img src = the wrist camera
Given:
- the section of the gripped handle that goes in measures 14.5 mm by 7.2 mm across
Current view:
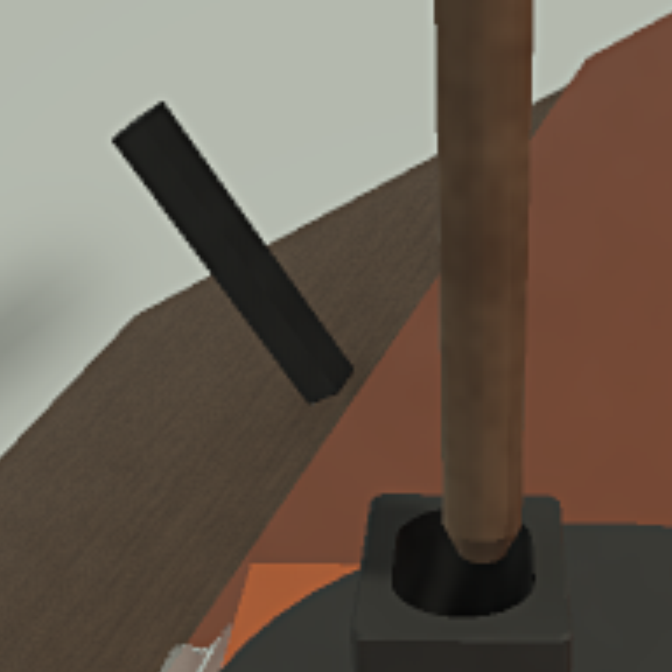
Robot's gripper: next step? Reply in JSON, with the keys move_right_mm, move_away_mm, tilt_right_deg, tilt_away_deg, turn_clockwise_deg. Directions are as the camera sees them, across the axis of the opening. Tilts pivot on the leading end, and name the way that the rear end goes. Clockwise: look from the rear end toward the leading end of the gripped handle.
{"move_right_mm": -1.8, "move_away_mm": -1.2, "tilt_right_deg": 0, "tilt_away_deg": 0, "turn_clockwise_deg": 0}

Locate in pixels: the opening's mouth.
(463, 558)

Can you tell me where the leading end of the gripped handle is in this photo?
(482, 539)

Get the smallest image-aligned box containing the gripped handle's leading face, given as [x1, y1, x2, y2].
[459, 517, 505, 563]

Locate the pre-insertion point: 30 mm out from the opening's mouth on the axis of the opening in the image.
(462, 242)

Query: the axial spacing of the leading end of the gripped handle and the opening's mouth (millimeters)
1

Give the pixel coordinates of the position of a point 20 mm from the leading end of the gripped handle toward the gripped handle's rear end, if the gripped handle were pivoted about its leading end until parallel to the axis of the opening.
(483, 338)

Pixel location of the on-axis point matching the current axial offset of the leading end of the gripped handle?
(463, 546)

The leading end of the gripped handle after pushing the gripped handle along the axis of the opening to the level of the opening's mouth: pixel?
(482, 552)
